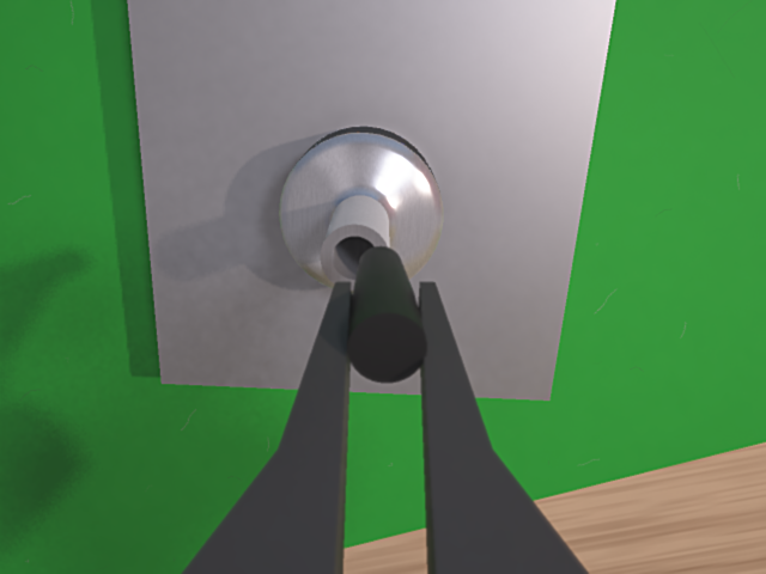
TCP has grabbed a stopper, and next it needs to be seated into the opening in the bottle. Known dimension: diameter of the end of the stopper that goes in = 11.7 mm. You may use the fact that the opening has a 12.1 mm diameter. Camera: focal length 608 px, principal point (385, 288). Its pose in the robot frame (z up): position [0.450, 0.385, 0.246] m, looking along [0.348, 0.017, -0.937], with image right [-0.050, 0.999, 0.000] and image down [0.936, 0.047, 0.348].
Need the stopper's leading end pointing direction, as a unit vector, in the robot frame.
[-0.04, -0.04, -1.00]
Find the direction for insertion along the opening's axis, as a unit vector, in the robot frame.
[0.00, 0.00, -1.00]
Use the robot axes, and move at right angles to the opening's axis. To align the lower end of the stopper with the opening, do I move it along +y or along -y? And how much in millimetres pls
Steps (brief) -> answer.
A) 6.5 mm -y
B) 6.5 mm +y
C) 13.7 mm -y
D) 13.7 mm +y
Move right ≈ -6.1 mm, along [0.05, 1.00, 0.00]
Move to the far side ≈ 8.9 mm, along [1.00, -0.05, 0.00]
y: -6.1 × 1.0 + 8.9 × -0.05 = -6.5 mm
Answer: A
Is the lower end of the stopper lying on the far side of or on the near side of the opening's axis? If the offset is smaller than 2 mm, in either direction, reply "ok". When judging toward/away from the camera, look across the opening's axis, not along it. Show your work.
Leading end at (380, 266), opening at (355, 258)
Gap along the axis ≈ 32.1 mm
Pushed straight in, it lands at (381, 227)
Its miss has a component of 32.8 px to the near side
Scale that way ≈ 3.69 px/mm
Offset = 32.8 / 3.69 = 8.9 mm
Answer: Near side
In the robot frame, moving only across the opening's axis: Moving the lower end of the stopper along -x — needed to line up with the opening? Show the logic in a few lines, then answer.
Move right ≈ -6.1 mm, along [0.05, 1.00, 0.00]
Move to the far side ≈ 8.9 mm, along [1.00, -0.05, 0.00]
x: -6.1 × 0.05 + 8.9 × 1.0 = 8.6 mm
Answer: No
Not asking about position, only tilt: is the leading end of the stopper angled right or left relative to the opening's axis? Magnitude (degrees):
Left, 2 degrees
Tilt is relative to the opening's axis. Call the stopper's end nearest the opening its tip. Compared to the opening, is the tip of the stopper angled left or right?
Left.
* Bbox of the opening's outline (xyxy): [332, 236, 377, 279]
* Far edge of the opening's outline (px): (353, 279)
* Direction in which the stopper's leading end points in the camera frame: [-0.04, -0.39, 0.92]
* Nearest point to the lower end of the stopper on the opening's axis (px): (348, 303)
